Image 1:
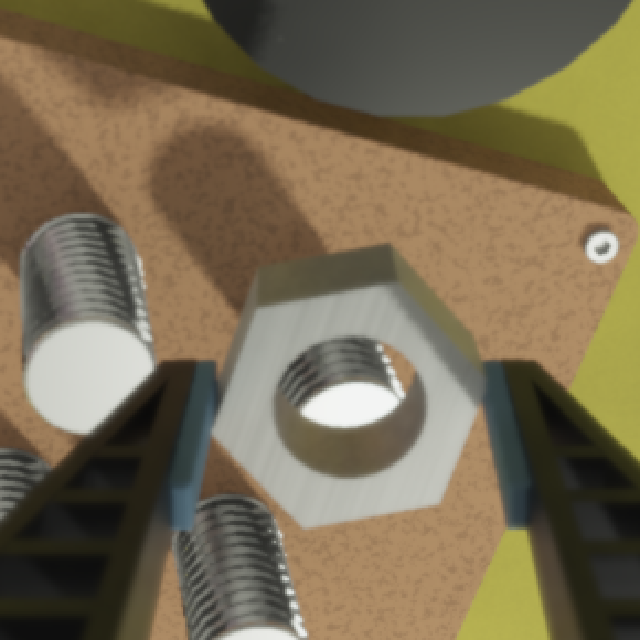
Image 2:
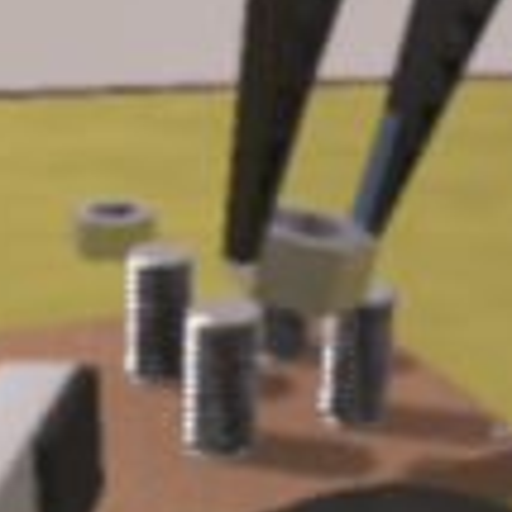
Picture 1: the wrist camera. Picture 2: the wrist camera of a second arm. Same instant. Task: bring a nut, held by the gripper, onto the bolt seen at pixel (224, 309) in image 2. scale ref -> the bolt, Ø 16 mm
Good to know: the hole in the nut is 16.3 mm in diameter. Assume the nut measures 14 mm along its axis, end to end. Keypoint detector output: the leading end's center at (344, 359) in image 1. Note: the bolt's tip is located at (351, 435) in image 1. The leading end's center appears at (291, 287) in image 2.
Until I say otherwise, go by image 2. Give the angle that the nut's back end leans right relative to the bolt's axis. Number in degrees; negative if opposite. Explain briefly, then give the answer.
Leading end at (291, 287)
10 mm back along its center line: (303, 241)
If it were straight, that would be at (294, 240)
The difference has a component of 9.8 px right
At about 5.09 px/mm, that's 9.8 / 5.09 = 1.9 mm
Its back end leans asin(1.9 / 10) = 11° that way, so its leading end points left
Final answer: 11

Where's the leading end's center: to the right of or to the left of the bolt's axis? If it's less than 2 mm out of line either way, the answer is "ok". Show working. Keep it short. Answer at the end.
Leading end at (291, 287), bolt at (224, 309)
Gap along the axis ≈ 8.9 mm
Pushed straight on, it lands at (289, 328)
Its miss has a component of 65.3 px right
Scale that way ≈ 4.94 px/mm
Offset = 65.3 / 4.94 = 13.2 mm
Final answer: Right

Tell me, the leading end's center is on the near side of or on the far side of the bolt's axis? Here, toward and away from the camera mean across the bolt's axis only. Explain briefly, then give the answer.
Image 2: leading end at (291, 287), bolt at (224, 309)
Image 1: leading end at (344, 359), bolt at (351, 435)
Let g be the gap along the axis, d the offset away from image 2's camera, and s the offset to the right in image 2
s ≈ 13.2 mm
In image 2 it looks 4.5 mm out along the axis: 0.92 g + 0.39 d - 0.01 s = 4.5
In image 1 it looks 2.3 mm across the axis (right is positive): -0.89 d - 0.45 s = 2.3
Solving: g = 9.0 mm, d = -9.3 mm
Final answer: Near side
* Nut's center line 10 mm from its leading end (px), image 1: (348, 394)
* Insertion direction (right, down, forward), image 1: [-0.19, -0.40, 0.90]
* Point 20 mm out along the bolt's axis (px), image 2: (228, 217)
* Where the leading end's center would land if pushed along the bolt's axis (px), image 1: (330, 322)
